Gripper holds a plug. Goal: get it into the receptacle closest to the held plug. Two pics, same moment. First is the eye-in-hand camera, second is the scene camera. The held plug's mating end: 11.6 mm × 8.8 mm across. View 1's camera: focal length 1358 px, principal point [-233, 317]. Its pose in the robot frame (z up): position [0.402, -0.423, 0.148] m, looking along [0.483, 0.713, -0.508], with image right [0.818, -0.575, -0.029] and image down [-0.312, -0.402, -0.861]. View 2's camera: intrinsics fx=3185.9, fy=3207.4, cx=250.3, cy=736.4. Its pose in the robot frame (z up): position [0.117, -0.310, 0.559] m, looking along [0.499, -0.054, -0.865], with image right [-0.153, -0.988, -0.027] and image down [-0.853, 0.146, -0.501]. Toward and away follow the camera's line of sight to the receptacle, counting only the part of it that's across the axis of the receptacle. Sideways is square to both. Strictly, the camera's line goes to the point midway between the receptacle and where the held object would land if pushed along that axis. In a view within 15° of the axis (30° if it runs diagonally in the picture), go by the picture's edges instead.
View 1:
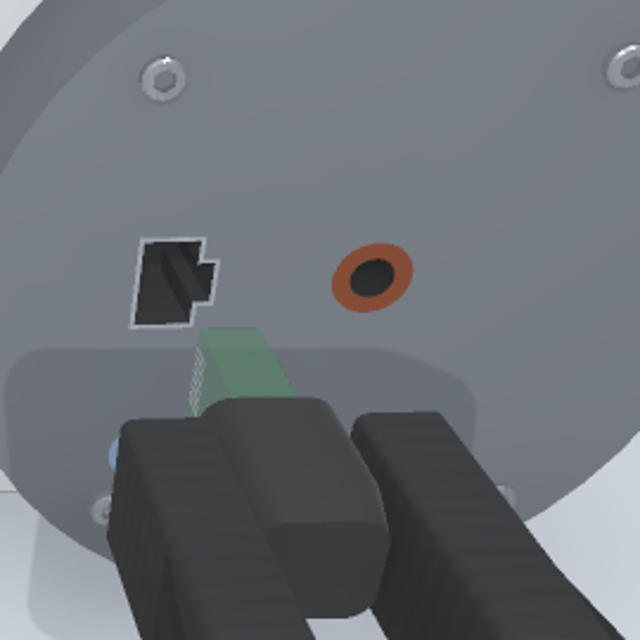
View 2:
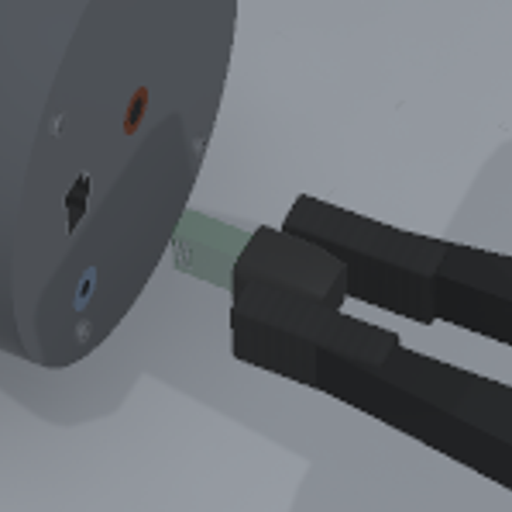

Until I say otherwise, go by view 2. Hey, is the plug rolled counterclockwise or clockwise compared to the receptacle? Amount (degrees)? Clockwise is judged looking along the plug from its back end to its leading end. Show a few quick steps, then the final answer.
Across its leading end, its midline runs from [169, 253] to [190, 222]
Matched to the receptacle, that would run from [169, 253] to [190, 222]
So it's rolled about 0°
So: 0 deg
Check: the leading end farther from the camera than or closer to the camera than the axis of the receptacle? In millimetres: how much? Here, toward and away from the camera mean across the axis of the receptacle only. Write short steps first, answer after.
View 2: leading end at [180, 237], receptacle at [75, 204]
View 1: leading end at [221, 370], receptacle at [167, 283]
Let g be the gap along the axis, d the offset away from view 2's camera, and s the offset downward in view 2
s ≈ -1.0 mm
In view 2 it looks 21.7 mm out along the axis: 0.94 g + 0.35 d = 21.7
In view 1 it looks 11.6 mm out along the axis: 0.55 g + 0.83 d + 0.08 s = 11.6
Solving: g = 23.7 mm, d = -1.6 mm
So: Closer, 1.6 mm
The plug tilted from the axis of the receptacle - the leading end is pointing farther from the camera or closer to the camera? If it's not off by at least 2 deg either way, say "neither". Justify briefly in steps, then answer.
If it were straight, the plug would be seen about 72° from end-on
It's seen about 71° from end-on
Its back end leans 72 - 71 = 1° closer to the camera, so its leading end points farther from the camera
So: neither
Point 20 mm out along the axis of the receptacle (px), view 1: [210, 366]
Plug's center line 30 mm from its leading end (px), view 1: [303, 542]
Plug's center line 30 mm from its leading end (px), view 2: [314, 292]
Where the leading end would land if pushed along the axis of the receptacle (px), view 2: [74, 198]
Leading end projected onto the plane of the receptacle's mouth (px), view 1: [168, 271]
